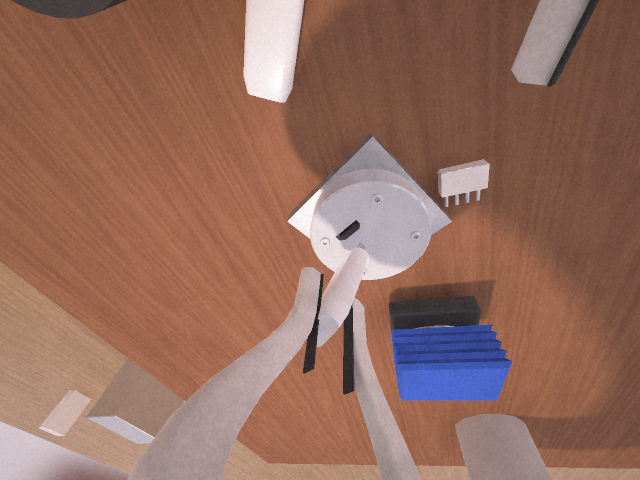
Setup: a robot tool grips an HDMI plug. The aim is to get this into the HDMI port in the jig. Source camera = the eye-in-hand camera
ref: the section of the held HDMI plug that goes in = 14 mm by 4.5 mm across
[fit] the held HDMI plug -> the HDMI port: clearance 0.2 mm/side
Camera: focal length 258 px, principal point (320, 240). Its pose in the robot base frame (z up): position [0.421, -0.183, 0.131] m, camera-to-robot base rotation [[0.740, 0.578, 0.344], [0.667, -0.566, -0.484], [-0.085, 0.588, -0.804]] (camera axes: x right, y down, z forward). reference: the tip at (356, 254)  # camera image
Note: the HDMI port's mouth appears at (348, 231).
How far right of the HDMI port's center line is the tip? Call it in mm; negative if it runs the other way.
+3.4
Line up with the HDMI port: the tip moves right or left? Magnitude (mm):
Left, 3.4 mm
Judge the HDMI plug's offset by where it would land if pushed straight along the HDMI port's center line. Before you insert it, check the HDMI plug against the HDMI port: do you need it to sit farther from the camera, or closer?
Closer
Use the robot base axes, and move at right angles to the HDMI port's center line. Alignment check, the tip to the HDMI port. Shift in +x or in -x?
-x
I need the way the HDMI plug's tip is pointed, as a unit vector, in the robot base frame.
[0.29, 0.08, -0.96]
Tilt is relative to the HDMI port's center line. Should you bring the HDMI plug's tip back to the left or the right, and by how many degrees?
The left, 15°
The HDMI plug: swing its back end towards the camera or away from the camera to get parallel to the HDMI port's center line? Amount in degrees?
Away, 9 deg
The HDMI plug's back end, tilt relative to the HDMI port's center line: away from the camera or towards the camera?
Towards
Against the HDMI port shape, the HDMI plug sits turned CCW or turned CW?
CCW
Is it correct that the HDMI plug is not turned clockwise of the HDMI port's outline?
Yes
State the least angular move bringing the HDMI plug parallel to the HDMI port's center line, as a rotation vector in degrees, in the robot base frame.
[-5, 17, 0]
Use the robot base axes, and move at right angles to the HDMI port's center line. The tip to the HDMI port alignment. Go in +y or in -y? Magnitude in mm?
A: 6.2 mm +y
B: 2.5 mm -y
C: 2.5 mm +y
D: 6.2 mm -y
C
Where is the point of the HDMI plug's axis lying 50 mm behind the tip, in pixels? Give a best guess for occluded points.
(321, 330)
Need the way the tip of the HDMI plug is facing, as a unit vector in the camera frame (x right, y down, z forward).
[0.35, -0.44, 0.83]
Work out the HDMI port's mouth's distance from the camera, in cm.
12.9 cm
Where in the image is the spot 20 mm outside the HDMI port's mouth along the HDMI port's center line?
(349, 257)
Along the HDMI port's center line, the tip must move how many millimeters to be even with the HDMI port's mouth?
9.2 mm
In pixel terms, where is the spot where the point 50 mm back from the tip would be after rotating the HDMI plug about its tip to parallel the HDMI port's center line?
(360, 351)
